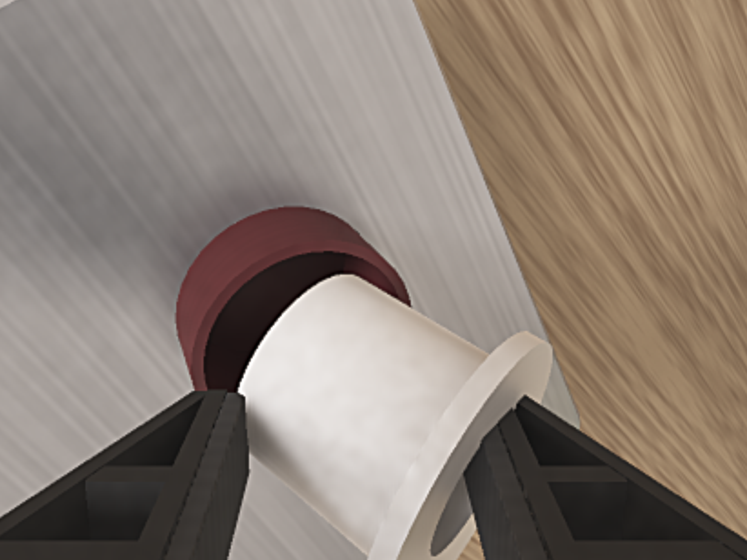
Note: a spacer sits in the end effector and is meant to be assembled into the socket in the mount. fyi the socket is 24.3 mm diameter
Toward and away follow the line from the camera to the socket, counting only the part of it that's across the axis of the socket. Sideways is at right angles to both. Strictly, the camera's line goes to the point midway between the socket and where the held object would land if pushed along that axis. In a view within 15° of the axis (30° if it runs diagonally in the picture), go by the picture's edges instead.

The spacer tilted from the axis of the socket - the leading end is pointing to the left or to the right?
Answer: Left
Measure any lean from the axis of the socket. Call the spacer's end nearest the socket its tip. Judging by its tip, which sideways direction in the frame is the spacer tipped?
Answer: Left
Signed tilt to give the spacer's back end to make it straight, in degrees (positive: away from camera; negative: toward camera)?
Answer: -22°
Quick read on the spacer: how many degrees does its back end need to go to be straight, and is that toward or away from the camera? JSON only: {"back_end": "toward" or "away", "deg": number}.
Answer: {"back_end": "toward", "deg": 22}
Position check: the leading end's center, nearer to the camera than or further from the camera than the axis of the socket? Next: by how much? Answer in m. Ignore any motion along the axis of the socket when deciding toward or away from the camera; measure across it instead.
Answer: Nearer, 0.003 m
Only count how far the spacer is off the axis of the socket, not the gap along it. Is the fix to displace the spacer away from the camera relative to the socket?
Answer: Yes
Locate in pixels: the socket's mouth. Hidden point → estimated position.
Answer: (309, 347)
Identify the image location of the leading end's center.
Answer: (308, 363)
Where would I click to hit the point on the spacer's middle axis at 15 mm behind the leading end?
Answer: (424, 446)
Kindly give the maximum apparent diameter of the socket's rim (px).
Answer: 214 px
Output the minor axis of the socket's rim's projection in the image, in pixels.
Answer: 167 px
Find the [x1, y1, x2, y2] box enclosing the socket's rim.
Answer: [204, 251, 402, 435]
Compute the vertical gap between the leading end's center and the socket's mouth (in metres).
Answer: 0.005 m
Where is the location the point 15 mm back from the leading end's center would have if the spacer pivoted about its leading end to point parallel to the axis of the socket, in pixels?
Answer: (366, 459)
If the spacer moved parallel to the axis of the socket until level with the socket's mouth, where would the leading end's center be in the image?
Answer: (292, 336)
